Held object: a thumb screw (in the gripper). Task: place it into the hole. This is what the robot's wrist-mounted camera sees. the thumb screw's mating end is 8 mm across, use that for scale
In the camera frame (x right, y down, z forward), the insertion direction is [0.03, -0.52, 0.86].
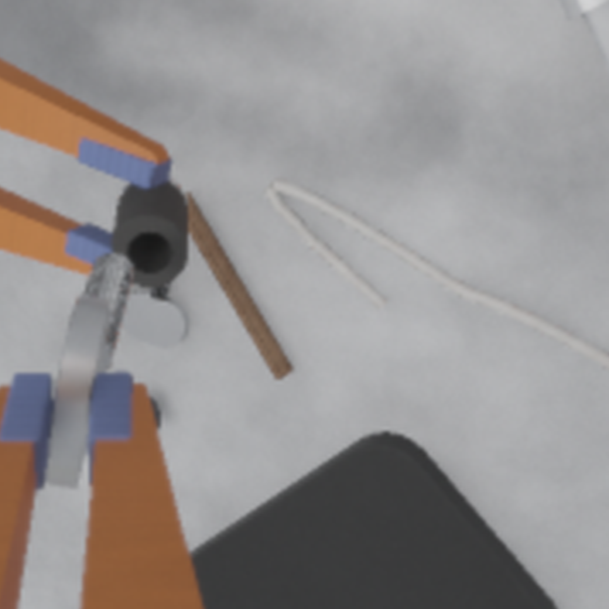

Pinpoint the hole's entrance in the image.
(149, 253)
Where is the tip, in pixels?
(112, 271)
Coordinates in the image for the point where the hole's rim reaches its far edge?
(147, 273)
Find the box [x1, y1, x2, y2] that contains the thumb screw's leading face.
[92, 252, 133, 289]
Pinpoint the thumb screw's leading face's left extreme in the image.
(92, 268)
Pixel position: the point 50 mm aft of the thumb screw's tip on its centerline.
(68, 426)
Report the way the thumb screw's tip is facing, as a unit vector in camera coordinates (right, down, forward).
[0.10, -0.54, 0.83]
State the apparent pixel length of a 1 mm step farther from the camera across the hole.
4.7
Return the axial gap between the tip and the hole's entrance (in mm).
15.5 mm
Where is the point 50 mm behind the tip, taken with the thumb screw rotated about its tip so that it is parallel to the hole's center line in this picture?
(91, 417)
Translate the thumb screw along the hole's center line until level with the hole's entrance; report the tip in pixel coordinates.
(117, 238)
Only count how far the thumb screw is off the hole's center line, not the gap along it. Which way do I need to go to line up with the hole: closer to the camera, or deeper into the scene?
Deeper into the scene.
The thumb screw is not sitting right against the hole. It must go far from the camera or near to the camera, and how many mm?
Far from the camera, by 2.2 mm.
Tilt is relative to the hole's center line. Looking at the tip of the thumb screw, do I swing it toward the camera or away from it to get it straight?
Away
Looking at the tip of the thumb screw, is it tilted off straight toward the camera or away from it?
Toward
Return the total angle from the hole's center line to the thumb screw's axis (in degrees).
4.3°
